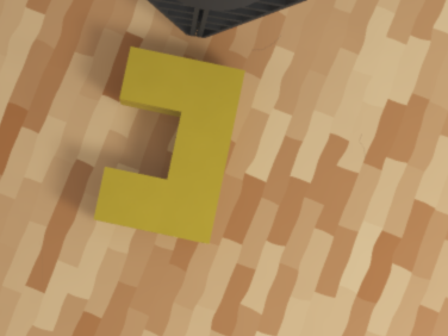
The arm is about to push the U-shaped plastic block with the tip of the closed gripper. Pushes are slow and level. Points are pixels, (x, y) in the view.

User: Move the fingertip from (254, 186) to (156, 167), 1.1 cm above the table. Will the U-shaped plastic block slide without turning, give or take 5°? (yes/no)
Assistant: no
